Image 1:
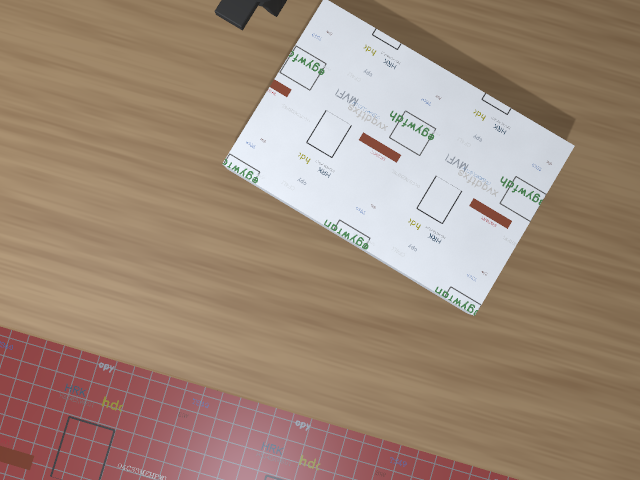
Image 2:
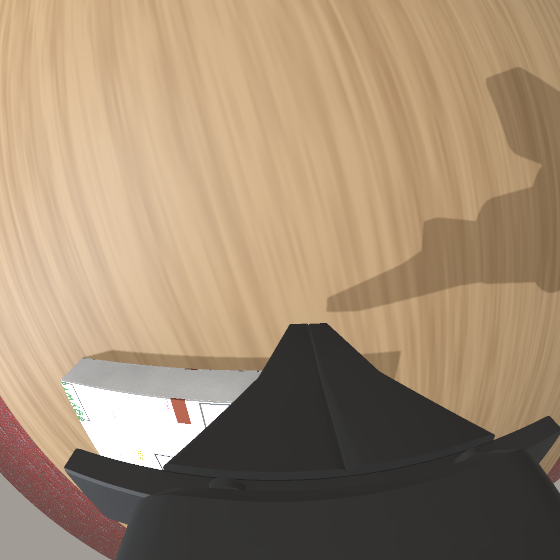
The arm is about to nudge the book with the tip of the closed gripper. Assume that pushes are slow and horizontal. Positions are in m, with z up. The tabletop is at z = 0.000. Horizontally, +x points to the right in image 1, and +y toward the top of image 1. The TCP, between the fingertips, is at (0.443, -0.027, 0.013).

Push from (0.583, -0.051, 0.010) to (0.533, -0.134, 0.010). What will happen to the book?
It slides along with almost no turn.
